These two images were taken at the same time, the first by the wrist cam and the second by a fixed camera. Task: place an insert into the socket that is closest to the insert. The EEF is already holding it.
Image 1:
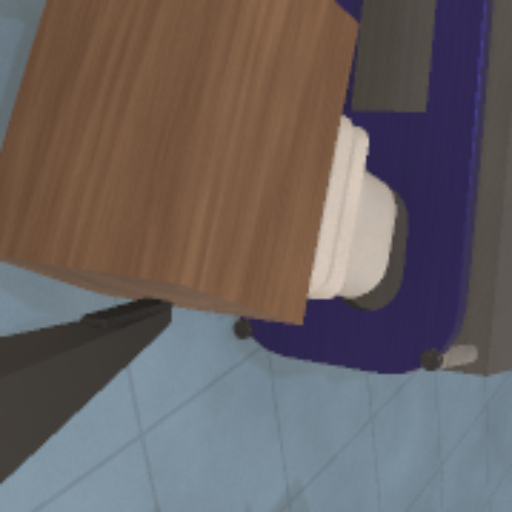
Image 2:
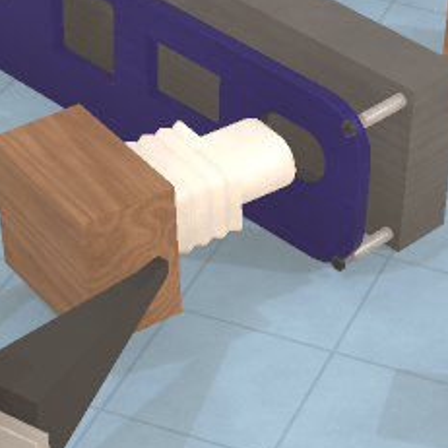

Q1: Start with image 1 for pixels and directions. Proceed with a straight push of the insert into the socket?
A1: Not yet. Swing the insert's tail end 11 degrees toward the bottom of the picture and 3 degrees nearer to the camera, pivoting on its tip. Shift the insert 2 mm toward the bottom of the picture and 1 mm further from the camera. Then slide it straight in.
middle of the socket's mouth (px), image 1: [368, 246]
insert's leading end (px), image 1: [360, 238]
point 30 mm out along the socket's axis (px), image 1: [309, 240]
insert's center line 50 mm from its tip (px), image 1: [243, 176]
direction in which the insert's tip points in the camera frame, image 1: [0.45, 0.37, 0.81]
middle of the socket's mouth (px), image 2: [290, 147]
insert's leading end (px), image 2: [270, 150]
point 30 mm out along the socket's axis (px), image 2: [229, 180]
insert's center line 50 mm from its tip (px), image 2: [148, 200]
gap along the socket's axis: 8 mm
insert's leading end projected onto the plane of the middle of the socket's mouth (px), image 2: [286, 141]
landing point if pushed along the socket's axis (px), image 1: [374, 239]
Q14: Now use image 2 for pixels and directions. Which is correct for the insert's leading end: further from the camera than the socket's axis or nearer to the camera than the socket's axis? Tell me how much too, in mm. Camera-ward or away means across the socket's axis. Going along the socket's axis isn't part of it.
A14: 0 mm
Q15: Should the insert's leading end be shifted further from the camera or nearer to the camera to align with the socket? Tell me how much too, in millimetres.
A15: 0 mm
